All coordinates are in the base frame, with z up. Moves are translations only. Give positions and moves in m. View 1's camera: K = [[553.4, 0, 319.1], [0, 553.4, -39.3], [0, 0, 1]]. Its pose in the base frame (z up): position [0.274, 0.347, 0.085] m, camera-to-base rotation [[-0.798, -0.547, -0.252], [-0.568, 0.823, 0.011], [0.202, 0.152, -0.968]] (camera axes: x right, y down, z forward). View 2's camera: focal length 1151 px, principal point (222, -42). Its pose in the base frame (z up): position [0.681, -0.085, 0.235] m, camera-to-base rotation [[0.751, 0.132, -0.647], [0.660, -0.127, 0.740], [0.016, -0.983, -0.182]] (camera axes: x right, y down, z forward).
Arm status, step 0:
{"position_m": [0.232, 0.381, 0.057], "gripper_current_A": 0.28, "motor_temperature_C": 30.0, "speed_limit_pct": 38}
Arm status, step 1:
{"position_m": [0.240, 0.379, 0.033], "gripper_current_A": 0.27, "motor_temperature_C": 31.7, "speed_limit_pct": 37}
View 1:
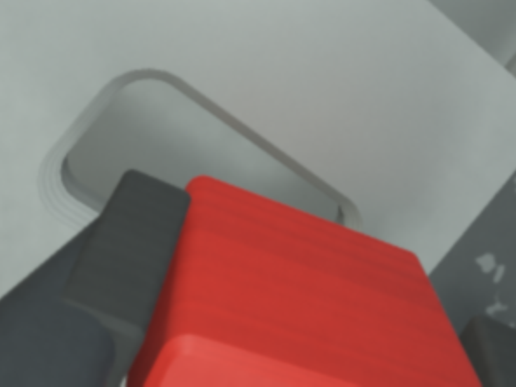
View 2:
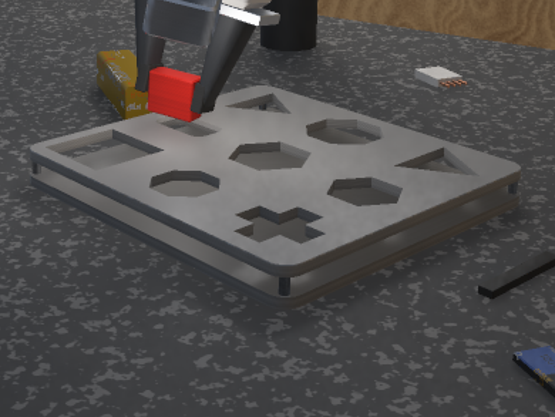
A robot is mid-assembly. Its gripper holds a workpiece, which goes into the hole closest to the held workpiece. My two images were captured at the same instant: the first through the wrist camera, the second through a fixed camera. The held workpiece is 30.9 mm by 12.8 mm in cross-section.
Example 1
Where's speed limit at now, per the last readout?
37%

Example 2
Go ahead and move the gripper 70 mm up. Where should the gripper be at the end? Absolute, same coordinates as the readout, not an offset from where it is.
[0.240, 0.379, 0.103]

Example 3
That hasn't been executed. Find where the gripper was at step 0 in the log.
[0.232, 0.381, 0.057]

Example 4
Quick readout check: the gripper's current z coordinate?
0.033 m
